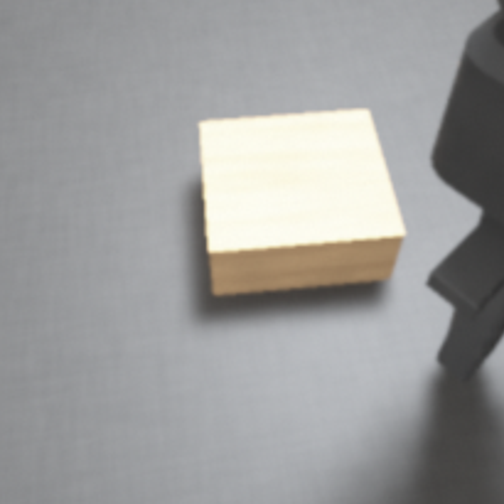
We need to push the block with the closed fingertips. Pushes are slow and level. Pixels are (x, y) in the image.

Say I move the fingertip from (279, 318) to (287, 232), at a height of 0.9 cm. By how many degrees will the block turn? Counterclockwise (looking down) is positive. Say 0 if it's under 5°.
0
